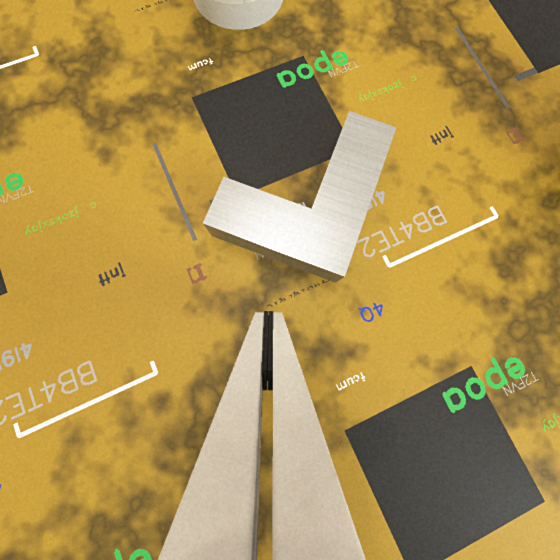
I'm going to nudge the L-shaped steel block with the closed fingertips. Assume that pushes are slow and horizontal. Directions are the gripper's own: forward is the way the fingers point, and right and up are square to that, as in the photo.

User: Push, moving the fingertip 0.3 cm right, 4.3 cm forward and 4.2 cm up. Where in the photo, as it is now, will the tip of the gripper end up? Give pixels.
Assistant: [273, 212]

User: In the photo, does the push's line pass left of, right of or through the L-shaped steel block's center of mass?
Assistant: Left of it

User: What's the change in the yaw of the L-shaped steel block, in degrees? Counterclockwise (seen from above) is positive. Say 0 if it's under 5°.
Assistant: -17

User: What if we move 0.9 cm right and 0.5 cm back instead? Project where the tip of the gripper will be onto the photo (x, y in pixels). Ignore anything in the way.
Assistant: [286, 327]
